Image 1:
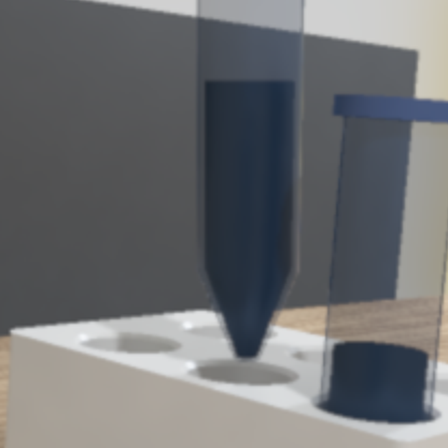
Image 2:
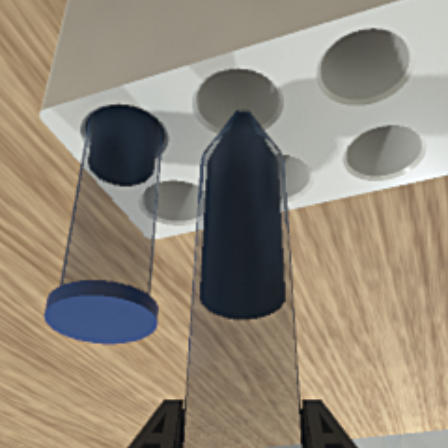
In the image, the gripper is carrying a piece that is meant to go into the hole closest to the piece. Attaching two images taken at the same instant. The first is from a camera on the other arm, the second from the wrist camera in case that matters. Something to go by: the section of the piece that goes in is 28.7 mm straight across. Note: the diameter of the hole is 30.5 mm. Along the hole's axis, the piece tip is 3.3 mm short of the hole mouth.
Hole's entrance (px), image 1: (240, 371)
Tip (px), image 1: (246, 359)
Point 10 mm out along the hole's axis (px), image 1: (242, 337)
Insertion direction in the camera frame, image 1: [-0.07, 0.99, 0.13]
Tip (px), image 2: (242, 116)
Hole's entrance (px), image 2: (238, 104)
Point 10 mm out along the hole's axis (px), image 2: (238, 124)
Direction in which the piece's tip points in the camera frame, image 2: [0.00, -0.79, 0.62]
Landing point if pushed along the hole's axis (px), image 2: (242, 110)
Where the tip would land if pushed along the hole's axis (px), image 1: (245, 370)
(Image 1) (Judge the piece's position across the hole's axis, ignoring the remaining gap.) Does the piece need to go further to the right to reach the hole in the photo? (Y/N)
N
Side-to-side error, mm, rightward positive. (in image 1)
2 mm
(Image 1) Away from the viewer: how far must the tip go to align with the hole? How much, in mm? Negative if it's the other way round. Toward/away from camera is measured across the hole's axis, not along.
-3
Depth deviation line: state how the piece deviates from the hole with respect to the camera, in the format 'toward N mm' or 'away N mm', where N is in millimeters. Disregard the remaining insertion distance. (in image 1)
away 3 mm
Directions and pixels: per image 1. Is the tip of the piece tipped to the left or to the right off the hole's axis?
Right
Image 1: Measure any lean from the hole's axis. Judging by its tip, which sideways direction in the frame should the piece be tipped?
Left
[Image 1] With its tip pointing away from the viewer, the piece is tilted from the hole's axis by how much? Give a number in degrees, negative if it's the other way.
3
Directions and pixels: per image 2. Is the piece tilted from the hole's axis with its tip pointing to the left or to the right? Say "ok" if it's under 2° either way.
ok
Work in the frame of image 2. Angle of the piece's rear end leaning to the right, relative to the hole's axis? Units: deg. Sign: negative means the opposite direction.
-1
